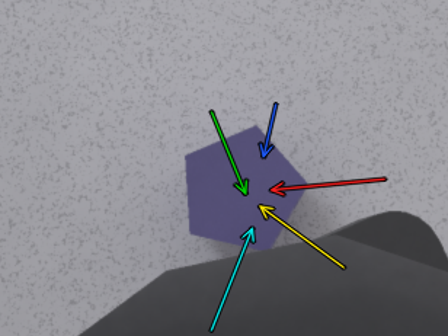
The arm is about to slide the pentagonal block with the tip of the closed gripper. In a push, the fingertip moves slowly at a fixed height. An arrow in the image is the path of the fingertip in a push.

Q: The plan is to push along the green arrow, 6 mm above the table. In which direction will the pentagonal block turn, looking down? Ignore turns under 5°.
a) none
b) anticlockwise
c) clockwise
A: a
